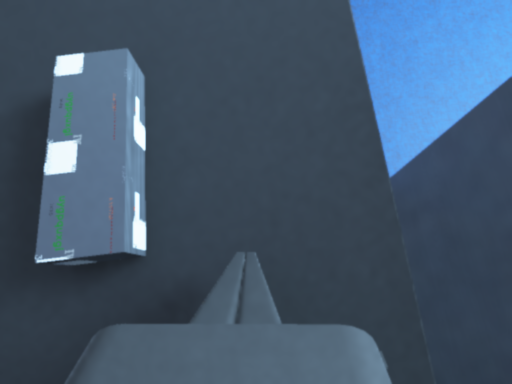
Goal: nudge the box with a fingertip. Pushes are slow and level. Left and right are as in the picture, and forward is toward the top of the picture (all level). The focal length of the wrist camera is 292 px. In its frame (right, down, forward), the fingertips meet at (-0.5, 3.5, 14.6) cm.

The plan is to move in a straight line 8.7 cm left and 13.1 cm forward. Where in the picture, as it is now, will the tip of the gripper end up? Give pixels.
(112, 52)

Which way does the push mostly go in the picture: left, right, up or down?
up

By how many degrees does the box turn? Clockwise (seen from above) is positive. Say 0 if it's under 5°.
-14

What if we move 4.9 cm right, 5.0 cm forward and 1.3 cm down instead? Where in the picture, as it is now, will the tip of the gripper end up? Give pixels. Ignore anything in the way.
(331, 175)
